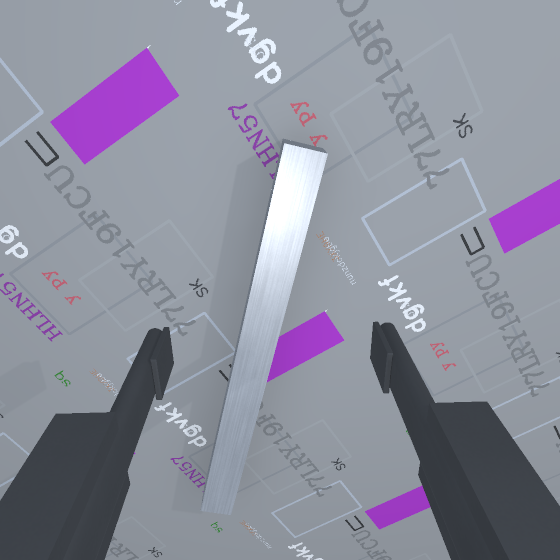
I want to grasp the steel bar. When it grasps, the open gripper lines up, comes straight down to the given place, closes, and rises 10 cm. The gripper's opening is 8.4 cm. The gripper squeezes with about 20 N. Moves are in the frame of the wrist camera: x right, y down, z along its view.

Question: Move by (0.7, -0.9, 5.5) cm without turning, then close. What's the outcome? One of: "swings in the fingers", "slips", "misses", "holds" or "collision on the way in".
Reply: swings in the fingers

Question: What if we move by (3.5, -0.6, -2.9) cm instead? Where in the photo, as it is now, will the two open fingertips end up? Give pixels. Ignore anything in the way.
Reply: (251, 340) and (486, 334)

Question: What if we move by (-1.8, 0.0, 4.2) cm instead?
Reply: (157, 333) and (320, 329)

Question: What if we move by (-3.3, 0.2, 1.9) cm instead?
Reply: (110, 342) and (291, 337)

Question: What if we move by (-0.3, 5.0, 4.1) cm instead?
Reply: (186, 430) and (349, 425)
